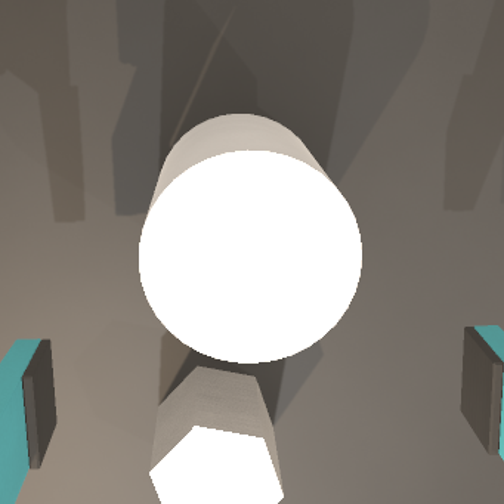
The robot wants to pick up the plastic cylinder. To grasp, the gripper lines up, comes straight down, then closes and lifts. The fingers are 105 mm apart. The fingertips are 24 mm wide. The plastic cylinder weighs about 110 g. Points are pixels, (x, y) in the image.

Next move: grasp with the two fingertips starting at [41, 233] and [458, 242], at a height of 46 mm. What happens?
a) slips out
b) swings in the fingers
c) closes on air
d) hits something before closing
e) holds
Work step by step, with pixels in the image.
Way in: clear.
The fingers overlap it by 14 mm from their tips.
Width at the pads: 51 mm
Once gripped, the pads press on it head-on.
Weight: about 110 g
Center of mass: [244, 221], 1 mm horizontally from the middle of where it's gripped
The pads can hold that.
Answer: e
